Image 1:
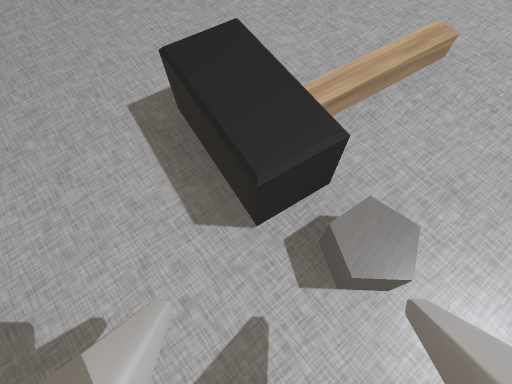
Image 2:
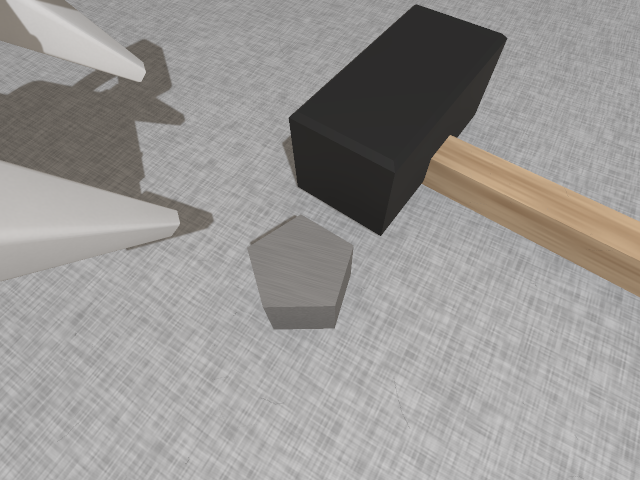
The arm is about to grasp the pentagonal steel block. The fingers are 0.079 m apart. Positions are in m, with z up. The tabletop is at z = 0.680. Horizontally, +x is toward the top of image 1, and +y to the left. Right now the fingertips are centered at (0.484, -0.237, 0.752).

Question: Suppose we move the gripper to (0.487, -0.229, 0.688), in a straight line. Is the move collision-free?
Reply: Yes.

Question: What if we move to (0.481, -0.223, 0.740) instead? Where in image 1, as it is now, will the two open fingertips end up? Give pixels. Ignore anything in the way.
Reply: (141, 320) and (355, 318)

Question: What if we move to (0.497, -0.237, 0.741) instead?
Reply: (182, 276) and (386, 275)
